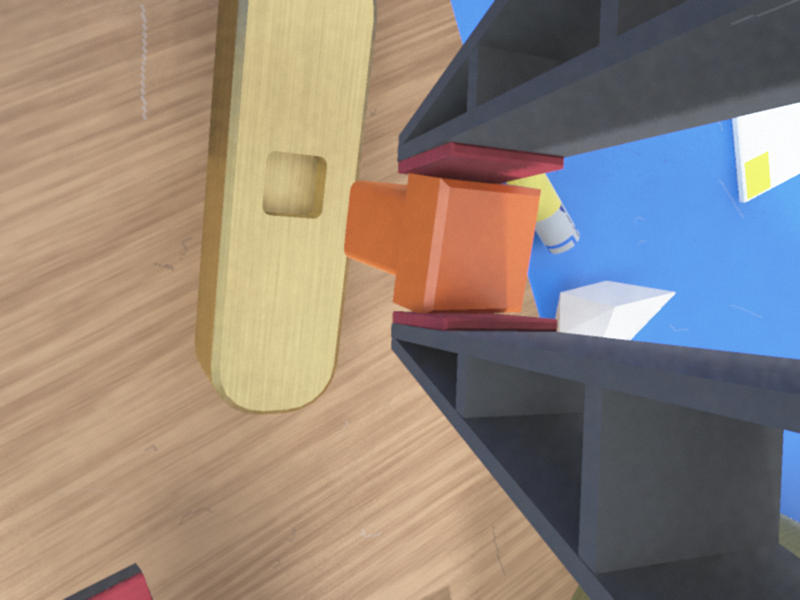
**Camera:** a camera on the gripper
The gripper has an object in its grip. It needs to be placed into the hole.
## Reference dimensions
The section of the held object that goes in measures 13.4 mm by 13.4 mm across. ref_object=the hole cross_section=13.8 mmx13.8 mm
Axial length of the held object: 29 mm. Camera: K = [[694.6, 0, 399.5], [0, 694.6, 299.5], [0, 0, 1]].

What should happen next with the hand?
Tilt the object's rear end 6.6° toward the camera, pivoting on its leading end. Shift the object 1.3 mm up in the image and 3.8 mm toward the camera. Then slide it straight in.
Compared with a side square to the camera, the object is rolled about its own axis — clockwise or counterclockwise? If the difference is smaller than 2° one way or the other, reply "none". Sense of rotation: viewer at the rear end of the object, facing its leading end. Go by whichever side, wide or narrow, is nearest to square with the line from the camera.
counterclockwise
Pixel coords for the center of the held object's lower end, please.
(378, 220)
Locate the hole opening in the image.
(295, 185)
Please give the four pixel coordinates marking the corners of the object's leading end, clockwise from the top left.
(350, 179), (414, 185), (405, 259), (341, 257)
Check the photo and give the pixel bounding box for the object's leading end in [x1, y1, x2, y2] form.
[341, 179, 414, 259]
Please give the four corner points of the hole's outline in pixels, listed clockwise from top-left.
(267, 150), (328, 157), (321, 219), (261, 214)
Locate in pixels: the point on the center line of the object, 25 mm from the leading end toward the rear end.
(468, 245)
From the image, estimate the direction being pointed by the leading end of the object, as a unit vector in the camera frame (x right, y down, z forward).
[-0.55, -0.24, 0.80]
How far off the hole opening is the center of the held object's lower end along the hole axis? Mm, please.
36.6 mm
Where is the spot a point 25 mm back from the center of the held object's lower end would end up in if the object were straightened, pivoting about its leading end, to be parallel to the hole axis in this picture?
(451, 246)
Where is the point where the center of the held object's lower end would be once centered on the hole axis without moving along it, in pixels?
(362, 207)
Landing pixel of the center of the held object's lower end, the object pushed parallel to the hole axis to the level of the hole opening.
(308, 196)
